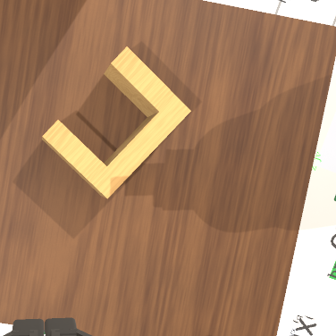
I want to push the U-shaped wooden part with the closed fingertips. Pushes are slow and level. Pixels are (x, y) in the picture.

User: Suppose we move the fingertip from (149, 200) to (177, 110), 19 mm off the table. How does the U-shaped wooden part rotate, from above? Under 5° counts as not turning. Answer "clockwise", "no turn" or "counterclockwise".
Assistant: counterclockwise
